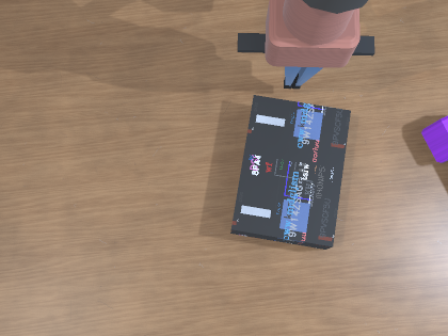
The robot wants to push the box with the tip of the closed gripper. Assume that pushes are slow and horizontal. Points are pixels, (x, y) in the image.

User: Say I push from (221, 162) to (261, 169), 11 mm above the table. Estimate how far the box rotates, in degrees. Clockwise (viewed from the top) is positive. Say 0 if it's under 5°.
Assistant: 0

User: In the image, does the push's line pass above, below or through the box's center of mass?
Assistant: Through it

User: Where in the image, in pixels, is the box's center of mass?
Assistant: (289, 172)
